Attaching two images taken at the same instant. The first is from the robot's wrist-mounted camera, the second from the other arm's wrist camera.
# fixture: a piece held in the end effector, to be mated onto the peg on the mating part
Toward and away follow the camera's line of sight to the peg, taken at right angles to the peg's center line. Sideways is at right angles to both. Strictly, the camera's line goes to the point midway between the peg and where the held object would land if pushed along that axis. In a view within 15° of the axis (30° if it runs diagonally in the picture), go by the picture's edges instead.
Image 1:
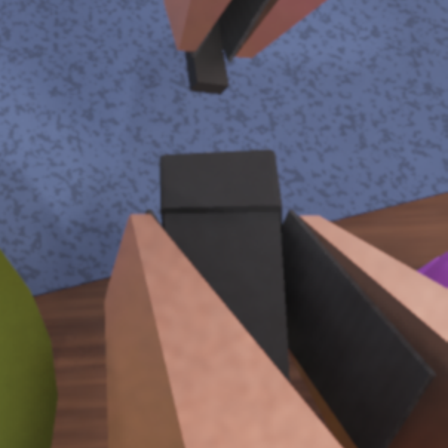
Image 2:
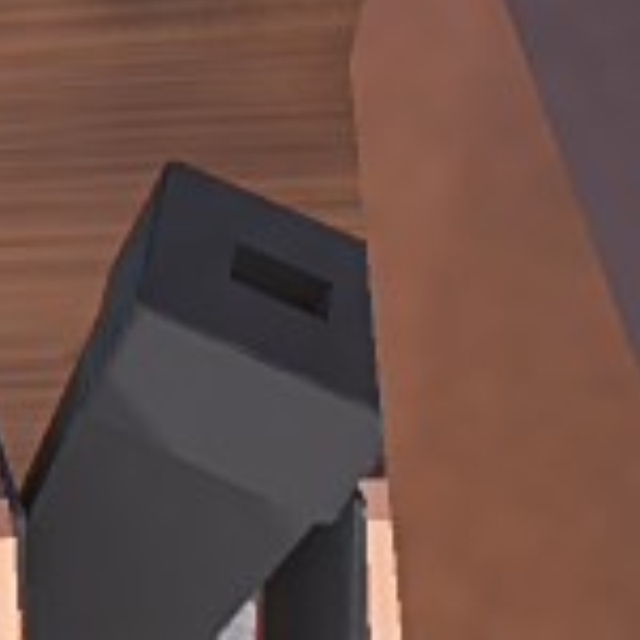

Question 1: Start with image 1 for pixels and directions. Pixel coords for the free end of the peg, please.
[209, 88]
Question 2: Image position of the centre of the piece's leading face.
[216, 178]
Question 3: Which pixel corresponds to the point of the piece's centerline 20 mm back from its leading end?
[224, 284]
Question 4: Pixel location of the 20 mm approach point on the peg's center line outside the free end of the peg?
[224, 188]
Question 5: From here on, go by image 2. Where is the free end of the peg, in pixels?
[413, 61]
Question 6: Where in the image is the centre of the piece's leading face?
[281, 281]
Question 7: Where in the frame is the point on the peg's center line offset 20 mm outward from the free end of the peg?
[305, 244]
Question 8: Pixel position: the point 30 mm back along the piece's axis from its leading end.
[116, 551]
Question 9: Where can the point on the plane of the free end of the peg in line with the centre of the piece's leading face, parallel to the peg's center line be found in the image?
[387, 100]
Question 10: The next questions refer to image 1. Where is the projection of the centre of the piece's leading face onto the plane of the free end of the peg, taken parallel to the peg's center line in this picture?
[202, 78]
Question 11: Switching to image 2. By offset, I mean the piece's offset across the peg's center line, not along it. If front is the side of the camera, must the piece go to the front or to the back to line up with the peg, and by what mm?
To the back, 3.5 mm.
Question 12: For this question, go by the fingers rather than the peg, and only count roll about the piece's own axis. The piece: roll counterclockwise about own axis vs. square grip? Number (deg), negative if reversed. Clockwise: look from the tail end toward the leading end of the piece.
24
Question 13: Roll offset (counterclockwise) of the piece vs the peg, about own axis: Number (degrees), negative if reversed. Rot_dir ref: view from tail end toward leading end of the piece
27
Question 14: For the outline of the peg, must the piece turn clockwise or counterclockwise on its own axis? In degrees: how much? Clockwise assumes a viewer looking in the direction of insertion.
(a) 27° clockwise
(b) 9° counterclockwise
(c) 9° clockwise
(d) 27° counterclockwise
a
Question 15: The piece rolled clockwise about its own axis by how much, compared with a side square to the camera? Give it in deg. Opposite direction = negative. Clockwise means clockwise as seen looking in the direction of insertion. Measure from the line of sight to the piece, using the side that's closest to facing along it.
14
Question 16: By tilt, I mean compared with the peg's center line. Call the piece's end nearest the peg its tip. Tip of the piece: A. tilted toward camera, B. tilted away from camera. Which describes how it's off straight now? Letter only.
B
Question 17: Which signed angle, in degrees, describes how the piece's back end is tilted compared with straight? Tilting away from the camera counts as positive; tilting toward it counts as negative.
-12°
